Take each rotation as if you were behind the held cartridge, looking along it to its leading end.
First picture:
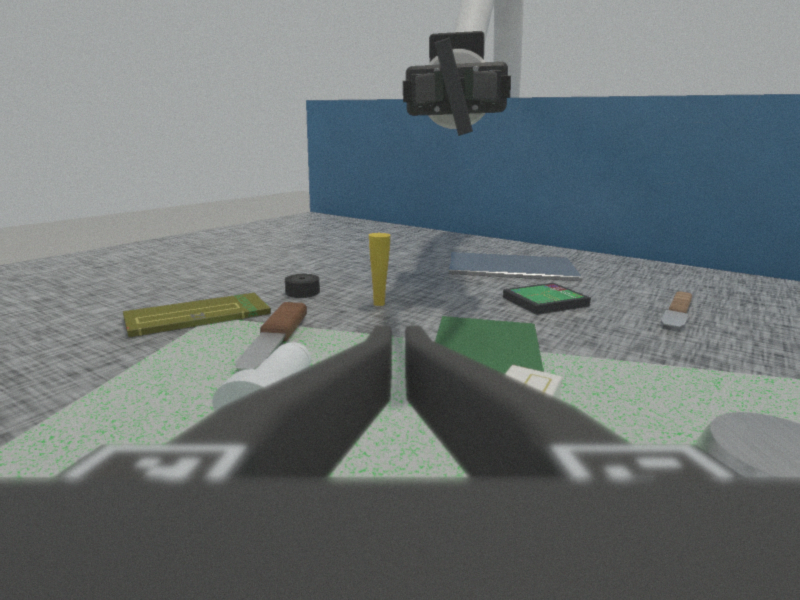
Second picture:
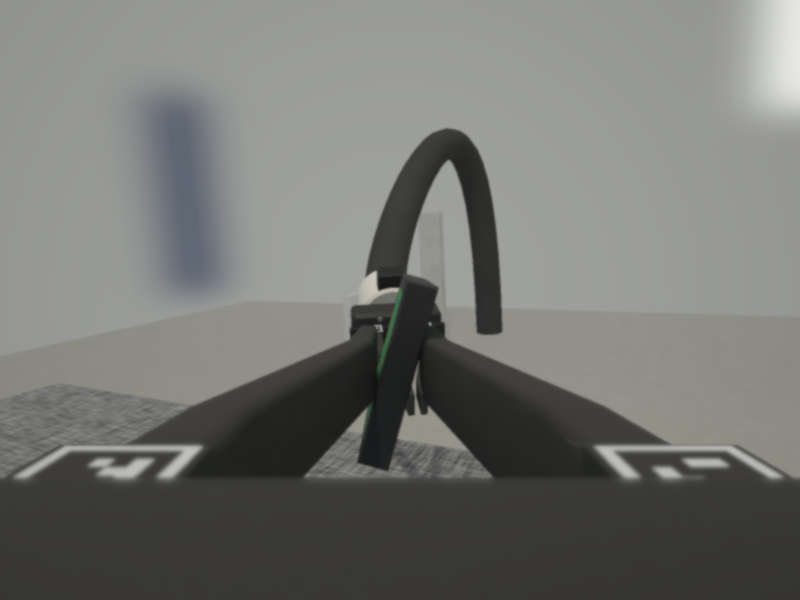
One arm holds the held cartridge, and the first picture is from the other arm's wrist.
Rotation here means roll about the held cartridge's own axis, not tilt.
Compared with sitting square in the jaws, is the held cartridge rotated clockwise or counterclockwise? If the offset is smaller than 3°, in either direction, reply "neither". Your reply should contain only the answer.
clockwise
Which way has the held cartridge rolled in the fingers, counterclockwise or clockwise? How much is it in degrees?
15° clockwise
